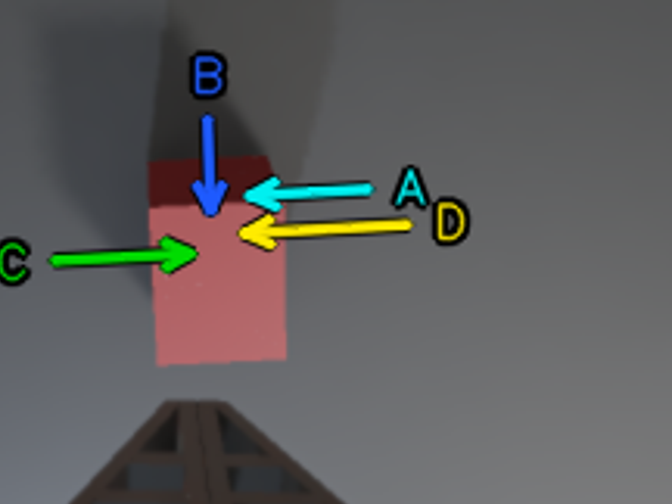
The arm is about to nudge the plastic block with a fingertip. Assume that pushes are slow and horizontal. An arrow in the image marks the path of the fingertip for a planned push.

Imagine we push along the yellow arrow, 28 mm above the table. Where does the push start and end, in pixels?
From (407, 224) to (245, 233)

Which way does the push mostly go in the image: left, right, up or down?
left

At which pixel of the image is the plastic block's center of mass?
(214, 257)

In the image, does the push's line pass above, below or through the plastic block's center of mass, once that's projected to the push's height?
Above it

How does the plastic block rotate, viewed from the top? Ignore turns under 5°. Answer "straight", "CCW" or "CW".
CCW
